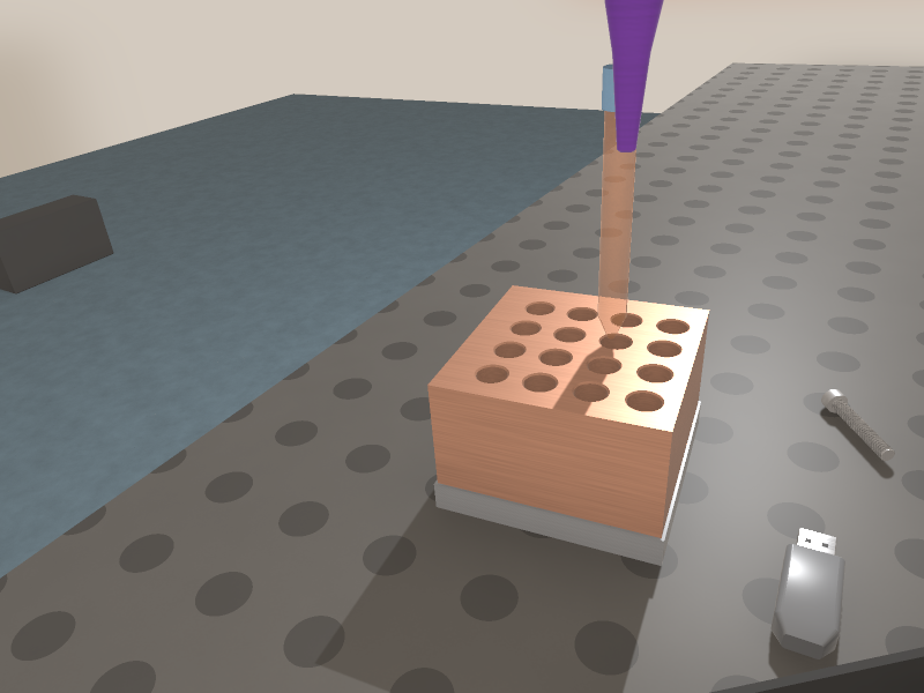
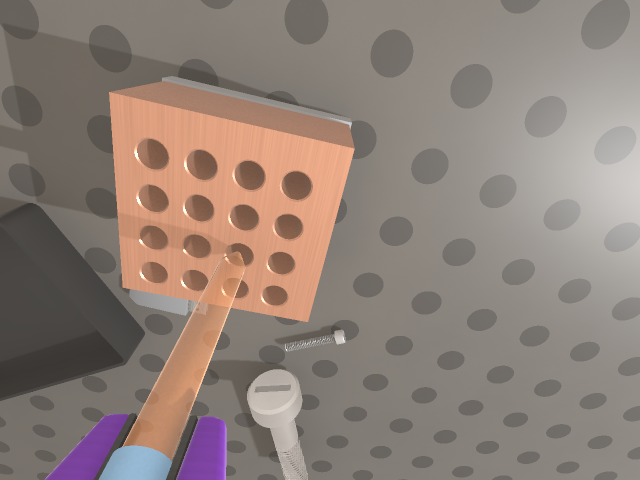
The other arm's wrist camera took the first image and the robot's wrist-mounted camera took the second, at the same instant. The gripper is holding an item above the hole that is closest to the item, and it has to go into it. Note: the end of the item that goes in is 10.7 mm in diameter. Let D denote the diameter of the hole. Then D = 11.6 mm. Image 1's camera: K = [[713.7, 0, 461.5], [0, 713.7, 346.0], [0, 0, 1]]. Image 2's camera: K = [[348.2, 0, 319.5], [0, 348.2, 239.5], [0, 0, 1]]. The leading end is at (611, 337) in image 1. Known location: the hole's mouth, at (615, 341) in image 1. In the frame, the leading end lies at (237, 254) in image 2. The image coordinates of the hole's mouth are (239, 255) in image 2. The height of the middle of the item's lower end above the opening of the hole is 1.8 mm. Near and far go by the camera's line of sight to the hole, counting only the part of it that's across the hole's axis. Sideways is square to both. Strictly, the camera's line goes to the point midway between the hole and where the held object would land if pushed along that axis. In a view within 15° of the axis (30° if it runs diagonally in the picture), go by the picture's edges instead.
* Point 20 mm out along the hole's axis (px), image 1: (618, 294)
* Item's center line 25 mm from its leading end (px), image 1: (613, 277)
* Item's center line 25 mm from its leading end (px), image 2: (221, 290)
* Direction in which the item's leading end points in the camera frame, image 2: [0.03, -0.48, 0.87]
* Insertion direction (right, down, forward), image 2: [0.03, -0.48, 0.87]
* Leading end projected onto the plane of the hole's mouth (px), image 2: (238, 252)
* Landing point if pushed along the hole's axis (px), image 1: (610, 341)
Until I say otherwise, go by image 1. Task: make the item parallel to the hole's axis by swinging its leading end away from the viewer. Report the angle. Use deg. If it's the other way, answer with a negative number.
0
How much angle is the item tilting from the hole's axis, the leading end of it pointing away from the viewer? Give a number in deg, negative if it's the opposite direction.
0
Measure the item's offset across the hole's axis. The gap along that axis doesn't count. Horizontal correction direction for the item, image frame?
right
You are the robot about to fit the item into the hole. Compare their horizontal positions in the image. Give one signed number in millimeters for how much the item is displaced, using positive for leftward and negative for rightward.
+1.9 mm
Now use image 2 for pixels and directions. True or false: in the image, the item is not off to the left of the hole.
False
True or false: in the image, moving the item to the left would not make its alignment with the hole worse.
False
